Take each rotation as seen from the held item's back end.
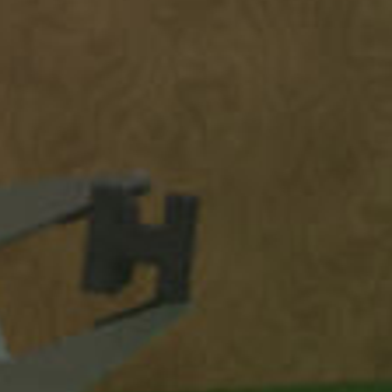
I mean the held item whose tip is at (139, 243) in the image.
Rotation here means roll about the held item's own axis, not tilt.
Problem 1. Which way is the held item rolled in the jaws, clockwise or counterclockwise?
counterclockwise
